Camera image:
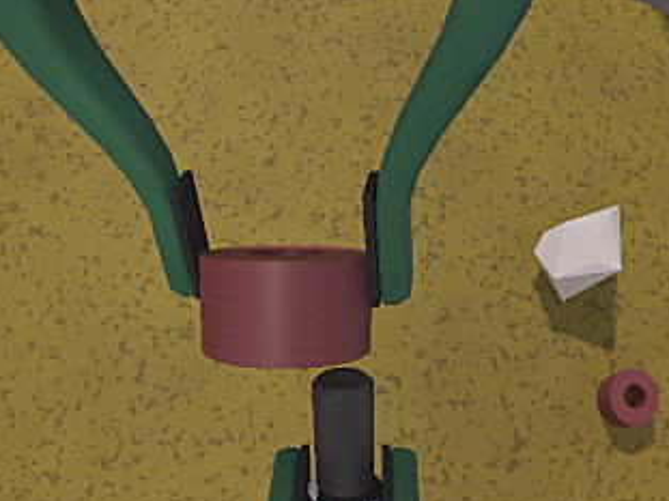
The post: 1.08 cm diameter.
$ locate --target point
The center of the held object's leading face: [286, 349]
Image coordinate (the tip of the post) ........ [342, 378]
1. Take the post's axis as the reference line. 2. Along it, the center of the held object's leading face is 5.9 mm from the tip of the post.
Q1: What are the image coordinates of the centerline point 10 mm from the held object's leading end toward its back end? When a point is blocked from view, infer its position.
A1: [286, 289]

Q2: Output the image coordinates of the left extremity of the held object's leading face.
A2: [202, 349]

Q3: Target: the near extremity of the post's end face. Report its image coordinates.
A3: [344, 390]

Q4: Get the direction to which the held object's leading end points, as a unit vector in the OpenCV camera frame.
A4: [-0.02, 0.95, 0.32]

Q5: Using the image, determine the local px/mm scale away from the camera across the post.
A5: 2.6

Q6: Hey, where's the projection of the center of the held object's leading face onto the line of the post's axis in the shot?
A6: [342, 346]

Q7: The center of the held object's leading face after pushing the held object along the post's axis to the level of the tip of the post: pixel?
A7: [287, 380]

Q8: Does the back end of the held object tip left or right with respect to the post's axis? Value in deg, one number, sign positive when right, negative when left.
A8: 2.4

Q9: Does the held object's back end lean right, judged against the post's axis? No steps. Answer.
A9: Yes

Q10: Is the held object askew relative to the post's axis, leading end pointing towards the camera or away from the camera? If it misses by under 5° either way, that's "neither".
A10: Towards

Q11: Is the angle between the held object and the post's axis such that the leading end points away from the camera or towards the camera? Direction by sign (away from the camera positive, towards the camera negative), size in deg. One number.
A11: -11.1
